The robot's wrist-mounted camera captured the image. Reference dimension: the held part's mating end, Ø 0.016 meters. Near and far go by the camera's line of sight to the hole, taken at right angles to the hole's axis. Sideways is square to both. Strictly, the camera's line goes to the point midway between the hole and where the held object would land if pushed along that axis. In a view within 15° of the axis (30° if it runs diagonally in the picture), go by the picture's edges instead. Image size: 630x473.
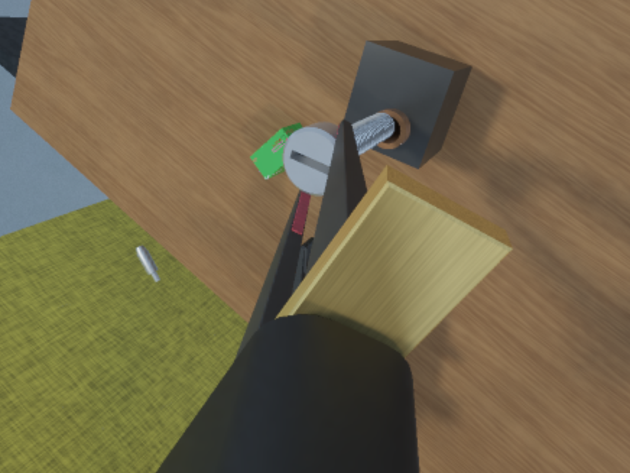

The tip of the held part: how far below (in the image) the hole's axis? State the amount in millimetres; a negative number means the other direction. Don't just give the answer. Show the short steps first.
Tip at x=382, y=125, hole at x=387, y=129
Gap along the axis ≈ 7.5 mm
Pushed straight in, it lands at x=386, y=123
Its miss has a component of 5.9 px up in the image
Scale that way ≈ 1.65 px/mm
Offset = 5.9 / 1.65 = 3.6 mm
Answer: -3.6
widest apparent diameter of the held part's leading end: 24 px
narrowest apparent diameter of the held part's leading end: 23 px
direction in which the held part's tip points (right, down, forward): [0.40, -0.26, 0.88]
